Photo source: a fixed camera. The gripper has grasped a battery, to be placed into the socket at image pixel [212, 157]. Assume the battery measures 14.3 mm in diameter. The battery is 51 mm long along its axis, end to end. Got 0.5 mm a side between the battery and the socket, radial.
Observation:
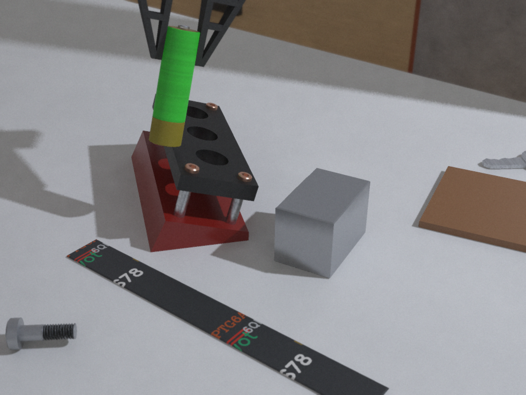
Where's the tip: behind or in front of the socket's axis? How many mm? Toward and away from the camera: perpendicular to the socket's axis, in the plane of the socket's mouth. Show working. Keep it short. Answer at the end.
Tip at (164, 143), socket at (212, 157)
Gap along the axis ≈ 2.9 mm
Pushed straight in, it lands at (163, 149)
Its miss has a component of 5.1 px toward the viewer
Scale that way ≈ 0.88 px/mm
Offset = 5.1 / 0.88 = 5.8 mm
Answer: 5.8 mm in front
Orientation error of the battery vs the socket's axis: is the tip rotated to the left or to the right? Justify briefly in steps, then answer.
Tip at (164, 143)
50 mm back along its center line: (183, 28)
If it were straight, that would be at (192, 34)
The difference has a component of 11.2 px to the left
At about 2.42 px/mm, that's 11.2 / 2.42 = 4.6 mm
Its tail end leans asin(4.6 / 50) = 5° that way, so its tip points to the right
Answer: Right
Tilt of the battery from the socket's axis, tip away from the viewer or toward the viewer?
Toward
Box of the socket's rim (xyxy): [195, 149, 228, 165]
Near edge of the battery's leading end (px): (163, 146)
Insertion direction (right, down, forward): [-0.29, 0.86, 0.42]
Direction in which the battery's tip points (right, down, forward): [-0.19, 0.95, 0.26]
